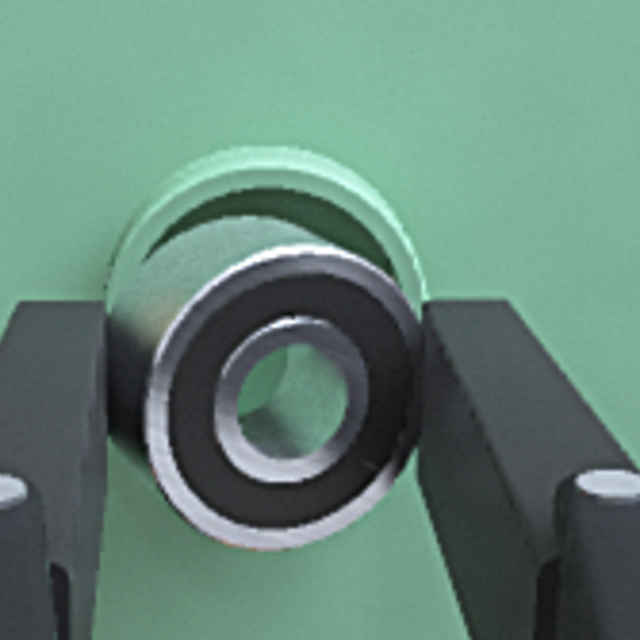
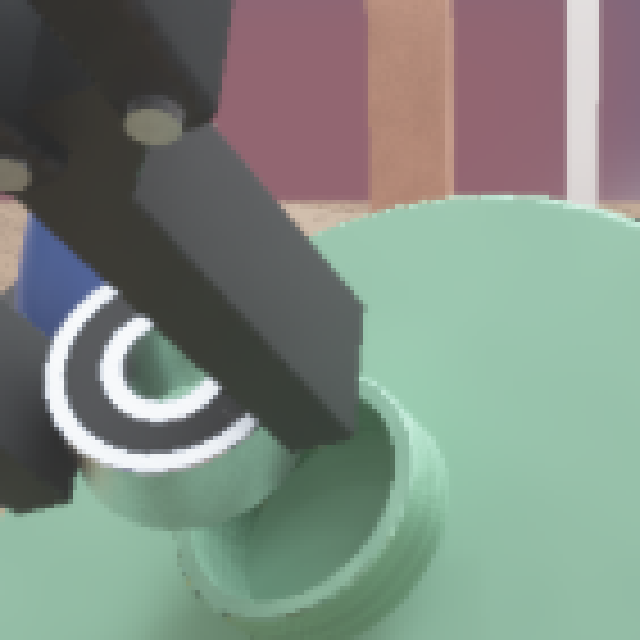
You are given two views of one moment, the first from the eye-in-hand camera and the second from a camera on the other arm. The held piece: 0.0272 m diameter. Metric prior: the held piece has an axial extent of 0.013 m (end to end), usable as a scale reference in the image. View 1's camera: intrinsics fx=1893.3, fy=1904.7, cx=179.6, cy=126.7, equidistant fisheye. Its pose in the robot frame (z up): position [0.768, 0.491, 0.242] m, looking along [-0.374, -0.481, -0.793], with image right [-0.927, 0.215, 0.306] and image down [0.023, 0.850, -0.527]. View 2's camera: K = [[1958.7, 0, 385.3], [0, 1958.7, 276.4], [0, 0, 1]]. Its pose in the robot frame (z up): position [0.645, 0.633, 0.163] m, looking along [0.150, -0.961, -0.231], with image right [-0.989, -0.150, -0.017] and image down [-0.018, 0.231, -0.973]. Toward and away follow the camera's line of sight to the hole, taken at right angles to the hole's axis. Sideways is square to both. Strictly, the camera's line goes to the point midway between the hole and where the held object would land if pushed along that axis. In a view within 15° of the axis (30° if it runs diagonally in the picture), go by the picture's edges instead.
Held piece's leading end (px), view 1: (236, 362)
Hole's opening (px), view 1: (266, 324)
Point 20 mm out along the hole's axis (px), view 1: (276, 387)
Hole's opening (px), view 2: (290, 491)
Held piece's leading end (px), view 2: (191, 423)
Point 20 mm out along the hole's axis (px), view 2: (198, 409)
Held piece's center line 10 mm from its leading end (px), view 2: (172, 375)
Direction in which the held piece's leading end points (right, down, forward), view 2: [0.13, 0.58, 0.80]
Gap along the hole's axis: 1.6 cm
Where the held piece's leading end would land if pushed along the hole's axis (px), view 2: (266, 488)
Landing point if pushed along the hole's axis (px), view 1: (231, 313)
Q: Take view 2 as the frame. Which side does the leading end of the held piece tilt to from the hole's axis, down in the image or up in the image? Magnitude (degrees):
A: Down, 15°
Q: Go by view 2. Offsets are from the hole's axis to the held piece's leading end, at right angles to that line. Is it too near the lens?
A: No
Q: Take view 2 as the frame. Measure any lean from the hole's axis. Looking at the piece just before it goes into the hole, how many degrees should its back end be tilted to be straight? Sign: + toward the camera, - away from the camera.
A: -15°
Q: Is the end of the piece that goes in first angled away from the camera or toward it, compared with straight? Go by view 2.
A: away
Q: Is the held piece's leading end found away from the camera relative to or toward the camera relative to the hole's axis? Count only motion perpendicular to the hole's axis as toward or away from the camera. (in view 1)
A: Toward
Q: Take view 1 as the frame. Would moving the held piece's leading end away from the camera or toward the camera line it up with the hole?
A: Away
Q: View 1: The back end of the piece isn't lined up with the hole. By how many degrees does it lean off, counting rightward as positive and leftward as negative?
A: +21°
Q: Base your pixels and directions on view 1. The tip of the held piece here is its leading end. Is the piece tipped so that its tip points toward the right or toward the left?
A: Its tip points toward the left.
